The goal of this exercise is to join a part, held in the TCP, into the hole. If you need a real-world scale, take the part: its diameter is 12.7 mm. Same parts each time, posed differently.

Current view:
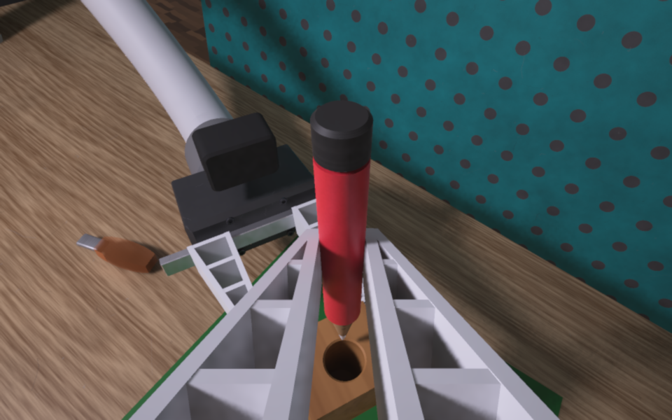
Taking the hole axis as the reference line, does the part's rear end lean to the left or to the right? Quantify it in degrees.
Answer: left, 2.6°
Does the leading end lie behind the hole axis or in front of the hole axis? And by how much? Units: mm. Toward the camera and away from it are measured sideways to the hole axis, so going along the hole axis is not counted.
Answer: behind, 6.3 mm
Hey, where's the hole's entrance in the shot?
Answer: (344, 359)
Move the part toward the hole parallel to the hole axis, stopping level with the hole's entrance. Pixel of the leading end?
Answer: (342, 343)

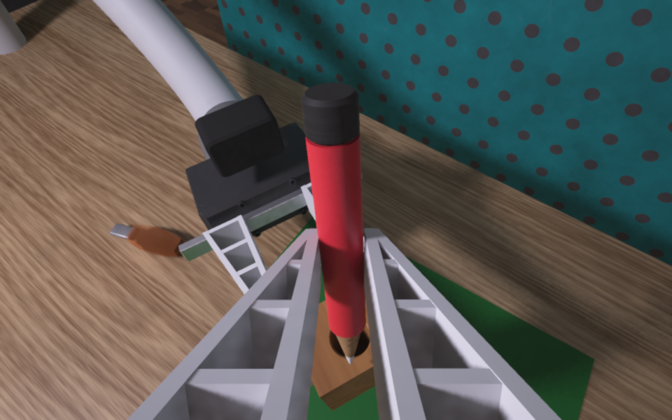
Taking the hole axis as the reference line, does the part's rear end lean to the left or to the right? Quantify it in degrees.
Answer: right, 1.2°
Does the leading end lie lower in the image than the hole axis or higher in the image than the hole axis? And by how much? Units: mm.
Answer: lower, 11.5 mm
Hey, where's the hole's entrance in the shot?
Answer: (350, 336)
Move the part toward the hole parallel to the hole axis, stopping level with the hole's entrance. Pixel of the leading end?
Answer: (351, 366)

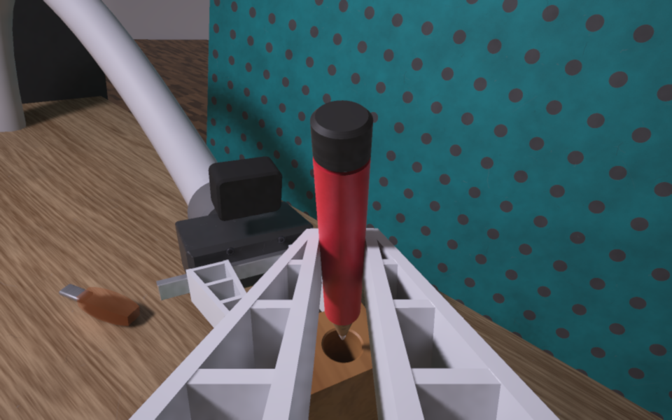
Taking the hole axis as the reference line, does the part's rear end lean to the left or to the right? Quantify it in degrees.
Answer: left, 4.0°
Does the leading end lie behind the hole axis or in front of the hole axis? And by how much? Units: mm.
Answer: in front, 1.8 mm
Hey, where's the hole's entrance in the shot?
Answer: (342, 344)
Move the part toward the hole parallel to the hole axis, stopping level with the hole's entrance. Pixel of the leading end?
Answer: (341, 347)

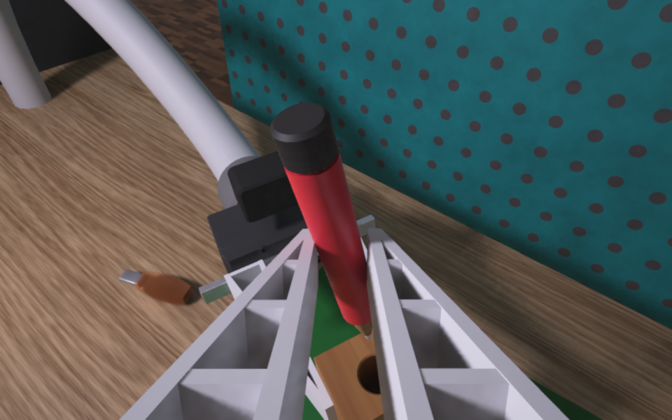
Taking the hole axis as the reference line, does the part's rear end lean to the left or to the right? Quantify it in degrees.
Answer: left, 8.5°
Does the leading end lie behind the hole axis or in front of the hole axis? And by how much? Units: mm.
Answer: behind, 6.2 mm
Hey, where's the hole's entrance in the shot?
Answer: (377, 373)
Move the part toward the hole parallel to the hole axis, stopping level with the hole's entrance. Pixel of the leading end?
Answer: (368, 358)

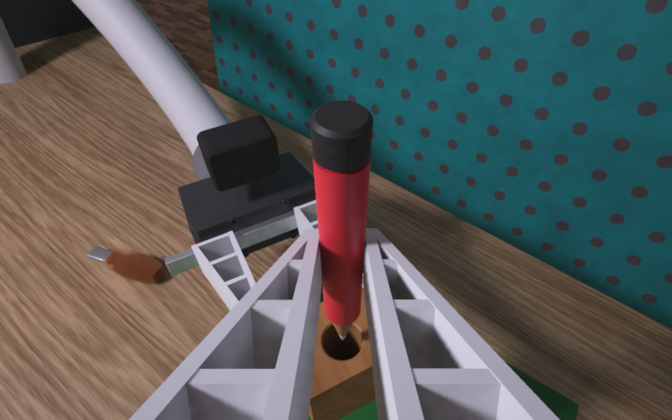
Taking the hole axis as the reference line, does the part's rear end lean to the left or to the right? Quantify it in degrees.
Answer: 0.0°
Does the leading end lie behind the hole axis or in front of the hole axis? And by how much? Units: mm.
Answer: 0.0 mm
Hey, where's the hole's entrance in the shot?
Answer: (342, 339)
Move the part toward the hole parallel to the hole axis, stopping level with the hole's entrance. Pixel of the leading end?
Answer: (342, 339)

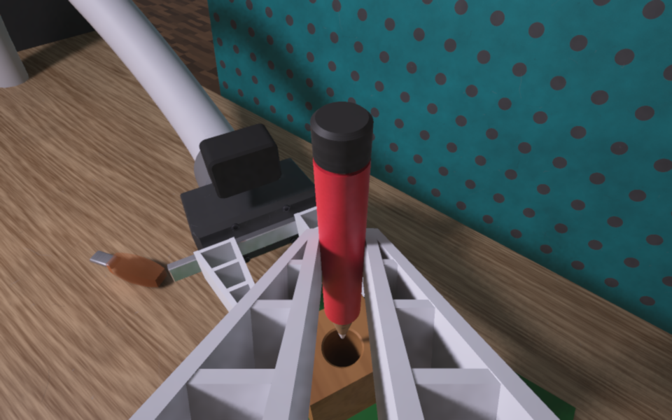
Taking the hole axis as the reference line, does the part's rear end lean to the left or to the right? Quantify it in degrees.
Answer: right, 0.1°
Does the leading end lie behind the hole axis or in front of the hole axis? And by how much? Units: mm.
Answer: behind, 1.1 mm
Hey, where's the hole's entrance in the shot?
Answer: (342, 346)
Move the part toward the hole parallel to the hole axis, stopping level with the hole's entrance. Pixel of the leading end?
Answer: (342, 344)

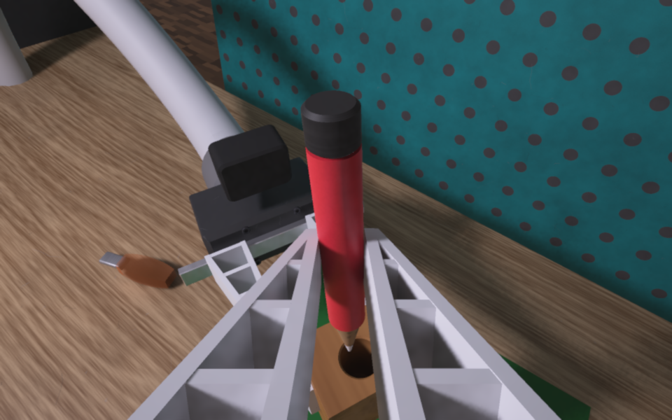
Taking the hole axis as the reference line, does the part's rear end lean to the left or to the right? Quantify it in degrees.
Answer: left, 2.1°
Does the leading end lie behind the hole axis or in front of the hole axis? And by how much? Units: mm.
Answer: 0.0 mm
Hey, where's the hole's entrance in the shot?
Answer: (360, 357)
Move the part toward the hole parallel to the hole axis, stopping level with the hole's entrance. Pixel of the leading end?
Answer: (349, 356)

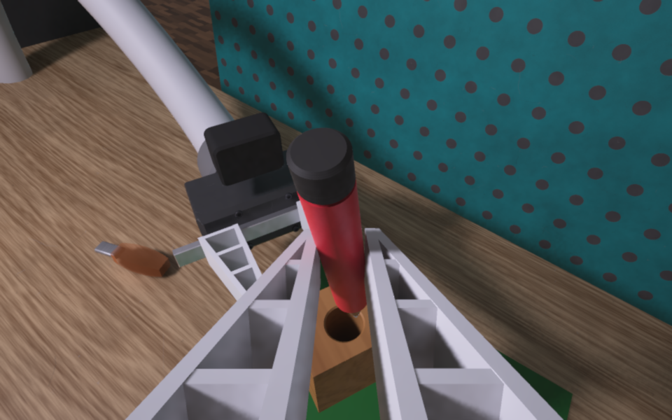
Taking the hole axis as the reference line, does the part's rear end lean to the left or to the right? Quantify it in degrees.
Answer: left, 5.1°
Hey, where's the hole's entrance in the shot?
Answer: (344, 322)
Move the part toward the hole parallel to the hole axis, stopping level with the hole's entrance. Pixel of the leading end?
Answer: (355, 322)
